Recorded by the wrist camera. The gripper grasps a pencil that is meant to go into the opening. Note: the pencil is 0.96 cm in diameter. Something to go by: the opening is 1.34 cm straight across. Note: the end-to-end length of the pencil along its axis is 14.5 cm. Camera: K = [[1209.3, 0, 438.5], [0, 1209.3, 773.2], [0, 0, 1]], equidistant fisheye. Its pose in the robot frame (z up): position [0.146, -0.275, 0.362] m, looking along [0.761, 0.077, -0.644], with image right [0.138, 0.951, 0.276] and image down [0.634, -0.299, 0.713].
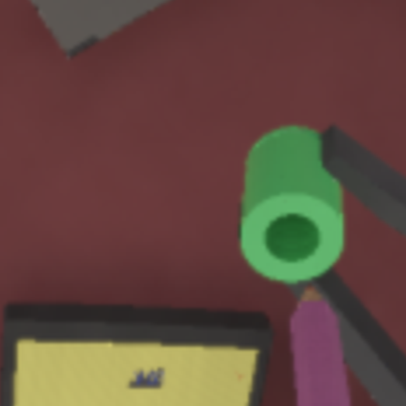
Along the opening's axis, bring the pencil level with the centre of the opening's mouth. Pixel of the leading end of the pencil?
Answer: [308, 225]
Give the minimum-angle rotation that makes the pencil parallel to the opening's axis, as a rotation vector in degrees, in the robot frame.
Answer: [3, 2, 0]
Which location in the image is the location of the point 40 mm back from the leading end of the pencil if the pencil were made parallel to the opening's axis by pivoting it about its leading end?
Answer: [312, 392]
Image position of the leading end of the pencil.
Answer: [309, 286]
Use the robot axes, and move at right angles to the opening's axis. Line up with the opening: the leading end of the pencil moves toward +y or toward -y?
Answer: -y
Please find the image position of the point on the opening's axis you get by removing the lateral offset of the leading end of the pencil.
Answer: [292, 300]
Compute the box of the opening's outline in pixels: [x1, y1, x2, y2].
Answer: [263, 213, 320, 262]
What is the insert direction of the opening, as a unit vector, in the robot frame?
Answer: [-0.08, 0.20, -0.98]
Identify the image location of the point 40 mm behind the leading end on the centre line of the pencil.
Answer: [321, 385]
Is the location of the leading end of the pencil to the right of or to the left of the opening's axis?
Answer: Right
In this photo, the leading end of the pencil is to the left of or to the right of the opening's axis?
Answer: Right
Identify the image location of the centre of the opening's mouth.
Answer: [292, 238]
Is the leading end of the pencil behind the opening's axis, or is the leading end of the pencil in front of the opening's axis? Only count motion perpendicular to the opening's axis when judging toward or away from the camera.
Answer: In front
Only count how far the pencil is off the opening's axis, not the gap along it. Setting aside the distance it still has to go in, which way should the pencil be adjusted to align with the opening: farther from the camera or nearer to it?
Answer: Farther
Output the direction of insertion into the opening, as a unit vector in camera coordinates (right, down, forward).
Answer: [-0.09, -0.81, 0.58]
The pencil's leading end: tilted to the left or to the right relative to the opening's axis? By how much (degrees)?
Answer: Left, 2.6 degrees
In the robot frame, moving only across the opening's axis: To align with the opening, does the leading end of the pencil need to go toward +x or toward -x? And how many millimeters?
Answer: +x, 2.6 mm
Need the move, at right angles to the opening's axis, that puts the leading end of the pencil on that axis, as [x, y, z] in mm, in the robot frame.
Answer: [2.6, -4.2, -1.1]
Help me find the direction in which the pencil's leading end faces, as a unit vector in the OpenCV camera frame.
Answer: [-0.14, -0.78, 0.61]
